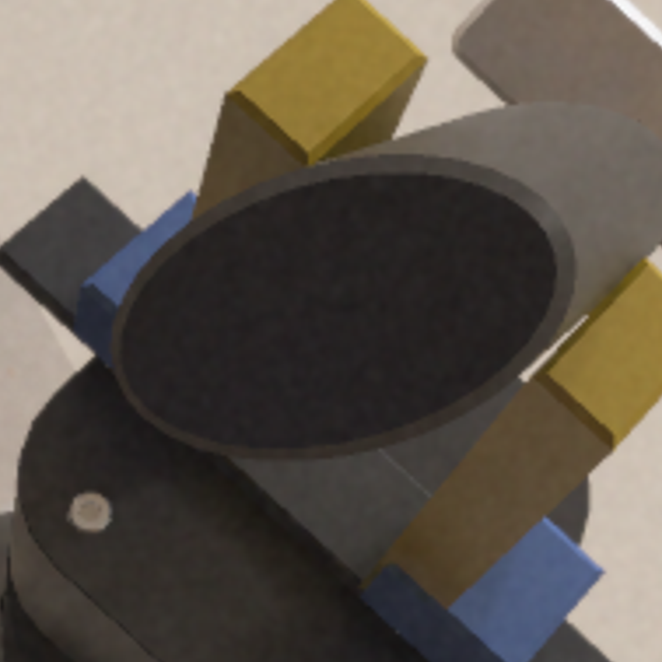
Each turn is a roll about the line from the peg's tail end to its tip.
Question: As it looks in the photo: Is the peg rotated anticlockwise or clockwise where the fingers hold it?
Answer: Clockwise
